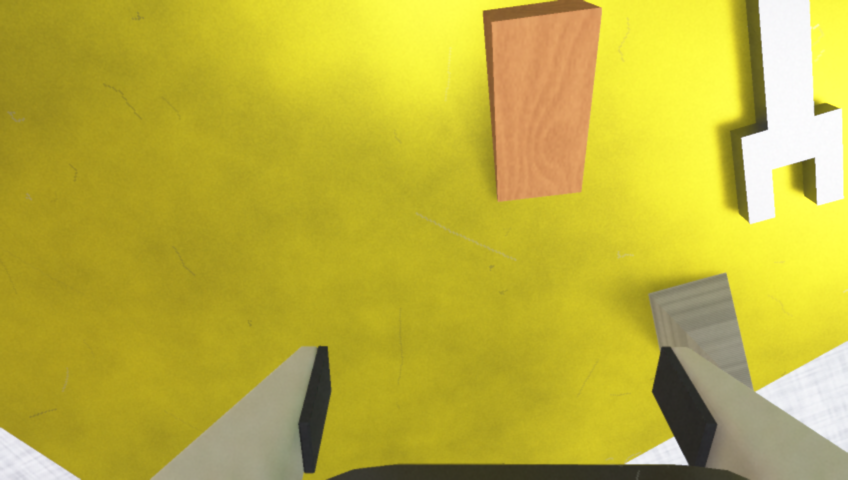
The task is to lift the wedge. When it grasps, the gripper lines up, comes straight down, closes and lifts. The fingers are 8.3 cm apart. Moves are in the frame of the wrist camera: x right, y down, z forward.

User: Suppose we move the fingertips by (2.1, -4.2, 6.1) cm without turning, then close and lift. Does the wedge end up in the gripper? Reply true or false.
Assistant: false
